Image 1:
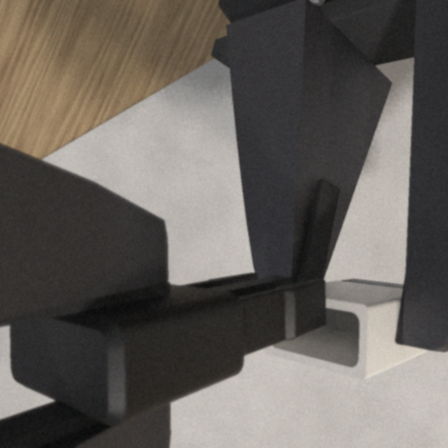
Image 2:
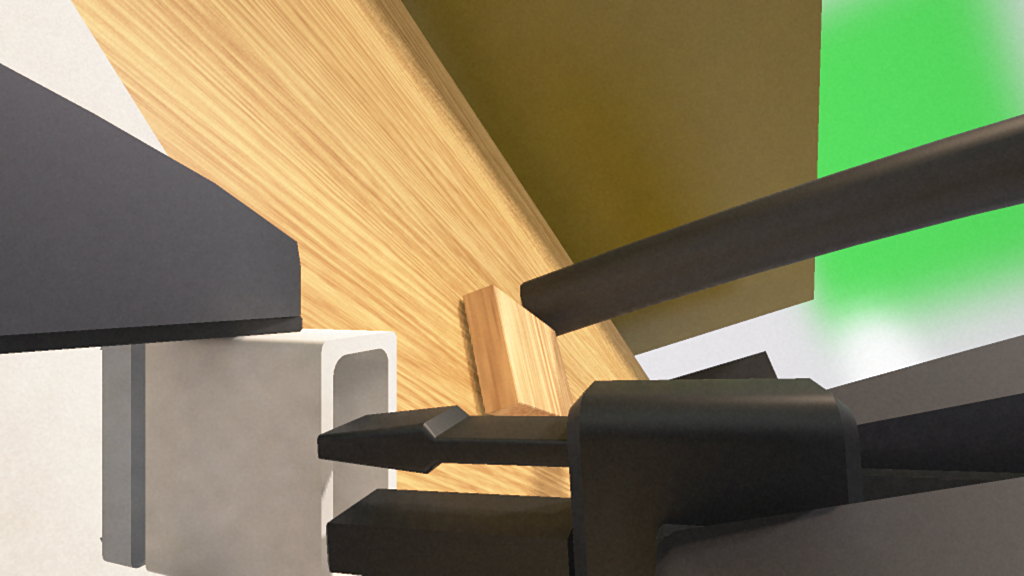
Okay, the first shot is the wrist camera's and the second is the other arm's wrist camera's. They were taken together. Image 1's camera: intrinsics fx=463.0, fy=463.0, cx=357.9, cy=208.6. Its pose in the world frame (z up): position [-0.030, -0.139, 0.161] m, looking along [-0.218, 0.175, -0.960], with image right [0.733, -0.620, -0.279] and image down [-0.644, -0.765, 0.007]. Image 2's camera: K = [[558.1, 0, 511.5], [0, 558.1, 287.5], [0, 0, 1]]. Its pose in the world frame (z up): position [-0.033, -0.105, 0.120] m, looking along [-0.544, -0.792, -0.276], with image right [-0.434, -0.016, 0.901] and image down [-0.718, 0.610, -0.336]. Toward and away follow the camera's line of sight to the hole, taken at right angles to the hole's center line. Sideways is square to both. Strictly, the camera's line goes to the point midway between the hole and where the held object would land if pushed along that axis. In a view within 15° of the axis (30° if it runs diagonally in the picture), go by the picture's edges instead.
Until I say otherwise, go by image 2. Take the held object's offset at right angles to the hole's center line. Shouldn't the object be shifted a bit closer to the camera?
No

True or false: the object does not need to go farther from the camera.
False

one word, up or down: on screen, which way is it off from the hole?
down

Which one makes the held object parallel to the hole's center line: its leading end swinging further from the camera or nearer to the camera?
further

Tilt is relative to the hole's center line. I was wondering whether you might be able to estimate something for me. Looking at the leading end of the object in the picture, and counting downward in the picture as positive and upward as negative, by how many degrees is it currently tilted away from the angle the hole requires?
+4°

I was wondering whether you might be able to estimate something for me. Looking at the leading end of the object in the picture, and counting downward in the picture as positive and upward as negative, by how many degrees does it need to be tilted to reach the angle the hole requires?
-4°
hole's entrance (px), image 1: [311, 331]
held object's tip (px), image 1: [286, 297]
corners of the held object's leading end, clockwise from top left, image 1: [250, 272], [325, 279], [326, 325], [250, 313]
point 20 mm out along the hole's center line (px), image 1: [213, 356]
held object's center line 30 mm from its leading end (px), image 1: [114, 342]
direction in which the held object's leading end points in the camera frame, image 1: [0.54, -0.02, 0.84]
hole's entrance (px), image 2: [363, 459]
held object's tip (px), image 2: [350, 526]
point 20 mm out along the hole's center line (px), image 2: [571, 484]
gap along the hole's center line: 2.6 mm
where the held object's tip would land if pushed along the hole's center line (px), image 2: [323, 522]
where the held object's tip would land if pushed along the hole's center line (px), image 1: [296, 295]
